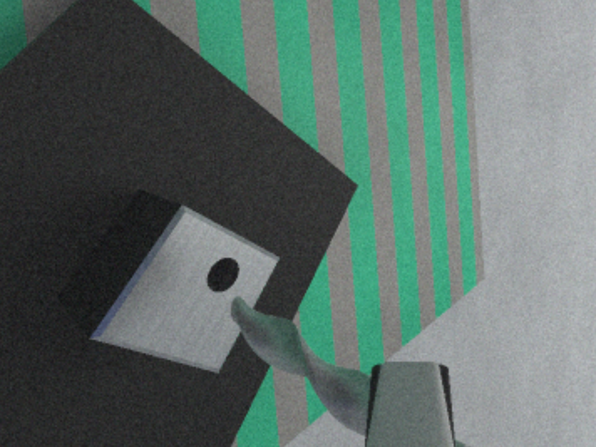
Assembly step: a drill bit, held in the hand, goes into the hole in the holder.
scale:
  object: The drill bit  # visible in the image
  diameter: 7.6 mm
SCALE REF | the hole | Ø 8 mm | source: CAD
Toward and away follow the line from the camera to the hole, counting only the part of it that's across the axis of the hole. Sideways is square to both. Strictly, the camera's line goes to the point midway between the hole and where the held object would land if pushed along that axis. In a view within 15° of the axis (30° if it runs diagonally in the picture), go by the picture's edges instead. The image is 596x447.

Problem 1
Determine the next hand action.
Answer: Tilt the drill bit's rear end 4 deg up in the image and 14 deg towards the camera, pivoting on its leading end. Move the drill bit 4.4 mm up in the image and 4.7 mm away from the camera. Then slide it straight in.
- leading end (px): (239, 310)
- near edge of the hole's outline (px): (211, 267)
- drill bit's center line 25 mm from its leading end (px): (330, 379)
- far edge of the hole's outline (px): (235, 281)
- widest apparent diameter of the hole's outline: 38 px
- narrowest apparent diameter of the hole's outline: 28 px
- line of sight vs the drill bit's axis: 51 deg
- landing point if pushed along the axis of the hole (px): (196, 284)
